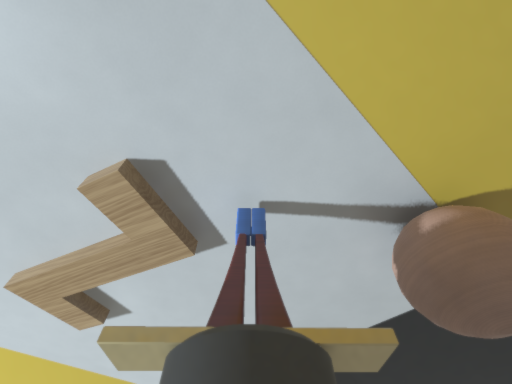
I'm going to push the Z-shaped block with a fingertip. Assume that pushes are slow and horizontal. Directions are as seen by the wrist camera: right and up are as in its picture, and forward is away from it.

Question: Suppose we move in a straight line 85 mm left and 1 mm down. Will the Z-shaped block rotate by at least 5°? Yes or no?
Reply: Yes

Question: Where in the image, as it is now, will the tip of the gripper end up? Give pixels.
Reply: (110, 215)

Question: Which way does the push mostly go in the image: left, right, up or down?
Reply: left

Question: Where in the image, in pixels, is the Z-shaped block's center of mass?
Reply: (97, 265)
